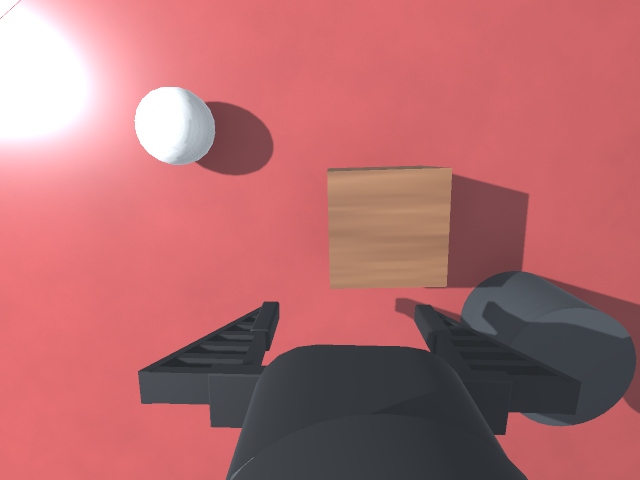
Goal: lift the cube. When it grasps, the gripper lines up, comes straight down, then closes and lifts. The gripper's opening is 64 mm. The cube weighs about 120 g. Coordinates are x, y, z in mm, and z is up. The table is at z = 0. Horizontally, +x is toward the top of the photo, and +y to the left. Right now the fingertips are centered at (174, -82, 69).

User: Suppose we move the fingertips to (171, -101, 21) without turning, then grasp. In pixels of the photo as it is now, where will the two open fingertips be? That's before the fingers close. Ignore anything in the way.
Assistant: (320, 284) and (427, 286)

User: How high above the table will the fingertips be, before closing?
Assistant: 21 mm

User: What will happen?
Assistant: The fingers miss it, and close on air.

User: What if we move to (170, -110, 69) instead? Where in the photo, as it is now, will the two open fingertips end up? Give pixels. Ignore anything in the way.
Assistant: (336, 317) and (471, 320)

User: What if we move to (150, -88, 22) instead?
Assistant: (300, 316) and (404, 318)

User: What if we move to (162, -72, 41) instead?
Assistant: (267, 310) and (382, 313)

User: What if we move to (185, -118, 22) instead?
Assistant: (350, 262) and (459, 264)

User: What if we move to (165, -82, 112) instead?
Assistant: (264, 381) and (440, 386)

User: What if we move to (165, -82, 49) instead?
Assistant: (284, 312) and (405, 314)

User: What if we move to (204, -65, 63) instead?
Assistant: (243, 245) and (378, 247)

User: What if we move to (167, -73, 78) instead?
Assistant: (255, 332) and (396, 335)
